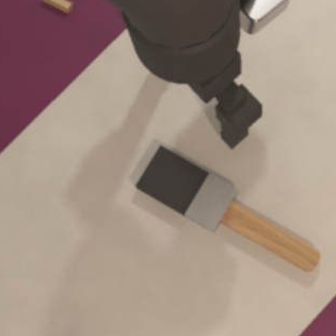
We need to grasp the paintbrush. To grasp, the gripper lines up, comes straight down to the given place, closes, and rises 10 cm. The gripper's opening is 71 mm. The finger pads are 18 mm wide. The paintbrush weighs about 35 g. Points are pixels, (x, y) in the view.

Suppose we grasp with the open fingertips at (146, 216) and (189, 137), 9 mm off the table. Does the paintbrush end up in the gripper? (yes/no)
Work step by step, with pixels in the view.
Way in: clear.
The fingers overlap it by 3 mm from their tips.
Width at the pads: 38 mm
Once gripped, the pads press on it head-on.
Weight: about 35 g
Center of mass: (220, 208), 48 mm horizontally from the middle of where it's gripped
The pads can hold that.
Answer: yes
